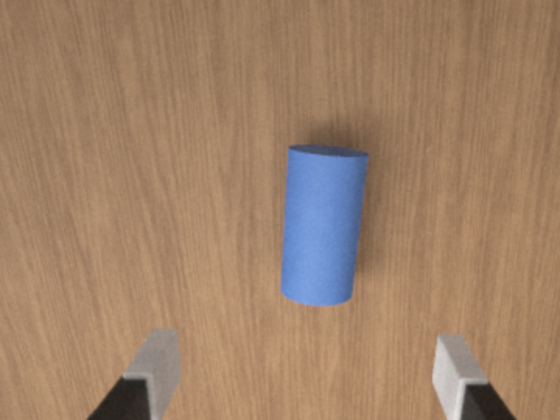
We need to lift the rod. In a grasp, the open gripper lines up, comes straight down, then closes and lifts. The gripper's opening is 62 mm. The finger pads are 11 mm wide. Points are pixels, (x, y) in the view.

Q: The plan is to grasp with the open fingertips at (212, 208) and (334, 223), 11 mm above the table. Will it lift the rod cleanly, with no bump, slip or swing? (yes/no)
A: no
